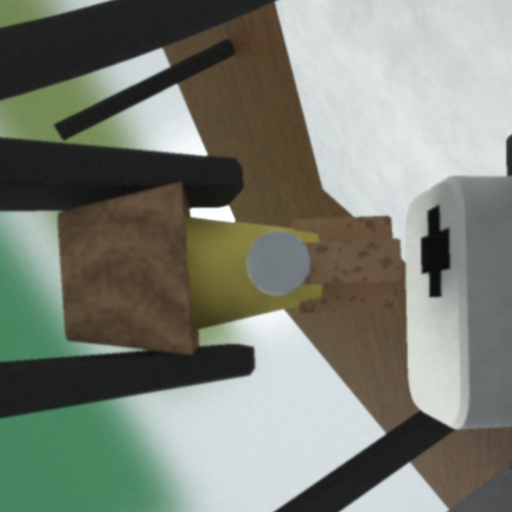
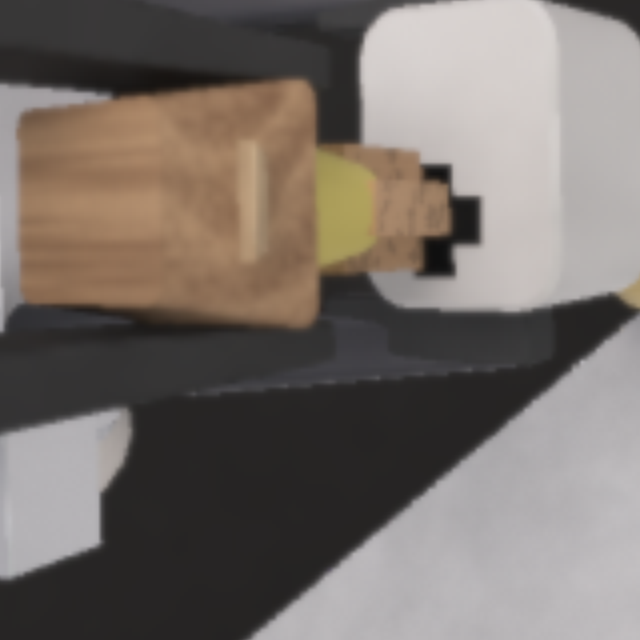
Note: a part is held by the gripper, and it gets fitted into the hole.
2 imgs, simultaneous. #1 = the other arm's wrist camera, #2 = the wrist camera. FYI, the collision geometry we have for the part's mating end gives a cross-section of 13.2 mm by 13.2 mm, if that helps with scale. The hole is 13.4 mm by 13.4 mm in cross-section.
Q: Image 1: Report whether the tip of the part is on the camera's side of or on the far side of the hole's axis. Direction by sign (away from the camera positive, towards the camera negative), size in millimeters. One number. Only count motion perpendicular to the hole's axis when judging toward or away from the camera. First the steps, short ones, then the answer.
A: Image 1: tip at (389, 262), hole at (434, 252)
Image 2: tip at (402, 211), hole at (432, 221)
Let g be the gap along the axis, d the offset away from image 1's camera, and s the offset downward in image 1
s ≈ 1.4 mm
In image 1 it looks 6.5 mm out along the axis: 0.95 g + 0.32 d = 6.5
In image 2 it looks 3.3 mm out along the axis: 0.54 g - 0.83 d - 0.1 s = 3.3
Solving: g = 6.8 mm, d = 0.3 mm
Answer: 0.3
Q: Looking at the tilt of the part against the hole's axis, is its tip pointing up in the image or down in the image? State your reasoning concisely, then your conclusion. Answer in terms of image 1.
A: Tip at (389, 262)
30 mm back along its center line: (182, 274)
If it were straight, that would be at (182, 265)
The difference has a component of 8.5 px down in the image
At about 7.12 px/mm, that's 8.5 / 7.12 = 1.2 mm
Its back end leans asin(1.2 / 30) = 2° that way, so its tip points up in the image
Answer: up
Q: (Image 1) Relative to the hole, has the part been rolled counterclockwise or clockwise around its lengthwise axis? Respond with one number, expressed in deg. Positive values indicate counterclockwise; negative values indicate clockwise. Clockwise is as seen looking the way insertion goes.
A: 1
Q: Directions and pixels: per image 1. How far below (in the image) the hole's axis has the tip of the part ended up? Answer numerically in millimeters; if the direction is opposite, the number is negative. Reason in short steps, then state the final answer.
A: Tip at (389, 262), hole at (434, 252)
Gap along the axis ≈ 6.8 mm
Pushed straight in, it lands at (433, 262)
Its miss has a component of 9.6 px down in the image
Scale that way ≈ 6.73 px/mm
Offset = 9.6 / 6.73 = 1.4 mm
Answer: 1.4
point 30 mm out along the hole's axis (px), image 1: (230, 254)
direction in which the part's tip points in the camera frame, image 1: [0.99, -0.07, 0.15]
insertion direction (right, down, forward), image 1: [0.99, -0.02, 0.14]
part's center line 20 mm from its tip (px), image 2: (284, 208)
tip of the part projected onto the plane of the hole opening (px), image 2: (434, 209)
